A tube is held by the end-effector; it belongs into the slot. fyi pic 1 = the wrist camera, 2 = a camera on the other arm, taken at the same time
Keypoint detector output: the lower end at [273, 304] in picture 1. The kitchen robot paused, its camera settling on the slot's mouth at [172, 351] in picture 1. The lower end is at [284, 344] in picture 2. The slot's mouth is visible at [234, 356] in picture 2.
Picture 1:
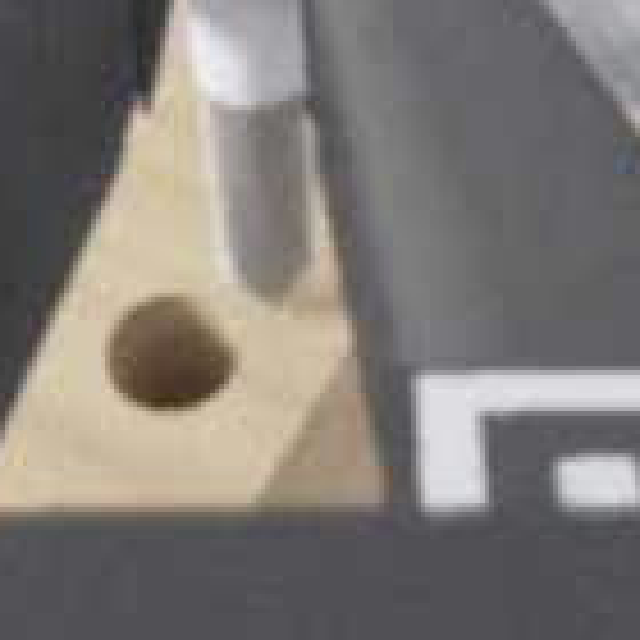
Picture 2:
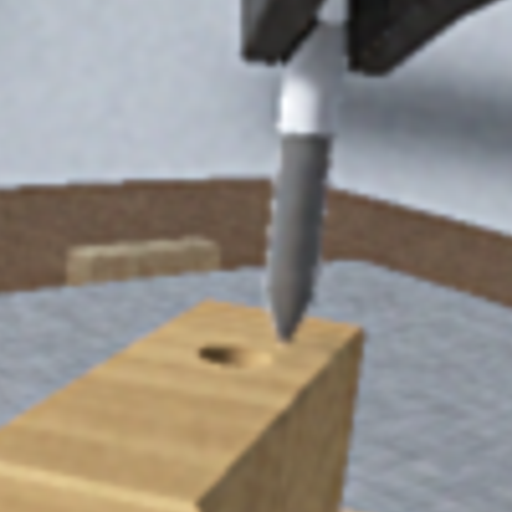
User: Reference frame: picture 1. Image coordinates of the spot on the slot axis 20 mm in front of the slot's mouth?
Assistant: [149, 224]
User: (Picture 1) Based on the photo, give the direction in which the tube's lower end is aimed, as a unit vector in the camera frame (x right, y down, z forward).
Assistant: [0.03, 0.68, 0.73]
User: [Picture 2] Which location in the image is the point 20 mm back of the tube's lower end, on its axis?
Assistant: [298, 220]
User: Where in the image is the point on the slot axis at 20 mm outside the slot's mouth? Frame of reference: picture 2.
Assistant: [247, 228]
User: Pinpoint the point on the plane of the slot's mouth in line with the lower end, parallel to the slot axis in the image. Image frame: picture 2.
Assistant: [283, 350]
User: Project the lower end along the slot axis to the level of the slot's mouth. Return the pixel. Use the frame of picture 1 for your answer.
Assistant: [274, 310]
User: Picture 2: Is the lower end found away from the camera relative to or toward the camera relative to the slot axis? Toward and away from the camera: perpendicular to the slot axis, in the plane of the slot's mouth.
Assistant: Away
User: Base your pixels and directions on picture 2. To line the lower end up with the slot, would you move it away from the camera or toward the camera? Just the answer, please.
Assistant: Toward
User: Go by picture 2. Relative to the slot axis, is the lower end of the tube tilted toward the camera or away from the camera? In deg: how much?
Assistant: 0.8° toward
